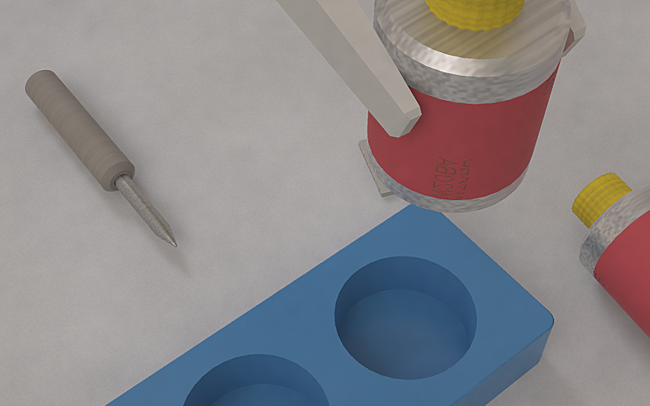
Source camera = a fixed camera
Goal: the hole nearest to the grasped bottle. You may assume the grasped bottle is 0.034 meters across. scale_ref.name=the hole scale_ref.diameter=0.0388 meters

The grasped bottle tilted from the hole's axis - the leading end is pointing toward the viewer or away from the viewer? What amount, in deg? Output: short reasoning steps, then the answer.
Leading end at x=446, y=152
30 mm back along its center line: x=464, y=49
If it were straight, that would be at x=462, y=46
The difference has a component of 3.0 px toward the viewer
At about 3.75 px/mm, that's 3.0 / 3.75 = 0.8 mm
Its top leans asin(0.8 / 30) = 2° that way, so its leading end points away from the viewer
Answer: 2° away
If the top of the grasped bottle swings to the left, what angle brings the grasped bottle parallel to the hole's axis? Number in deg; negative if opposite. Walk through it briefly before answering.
Leading end at x=446, y=152
30 mm back along its center line: x=464, y=49
If it were straight, that would be at x=462, y=46
The difference has a component of 3.2 px to the right
At about 5.5 px/mm, that's 3.2 / 5.5 = 0.6 mm
Its top leans asin(0.6 / 30) = 1° that way, so its leading end points to the left
Answer: 1
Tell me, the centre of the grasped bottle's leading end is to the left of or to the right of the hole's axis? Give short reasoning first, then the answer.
Leading end at x=446, y=152, hole at x=405, y=315
Gap along the axis ≈ 68.5 mm
Pushed straight in, it lands at x=423, y=316
Its miss has a component of 18.3 px to the right
Scale that way ≈ 3.7 px/mm
Offset = 18.3 / 3.7 = 4.9 mm
Answer: right
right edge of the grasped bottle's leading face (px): x=518, y=161
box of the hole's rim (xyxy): [334, 256, 476, 379]
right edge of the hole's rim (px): x=476, y=324
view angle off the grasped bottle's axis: 40°
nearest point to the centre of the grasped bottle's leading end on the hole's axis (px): x=423, y=150
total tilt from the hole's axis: 2°
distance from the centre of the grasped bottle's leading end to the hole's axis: 4.9 mm
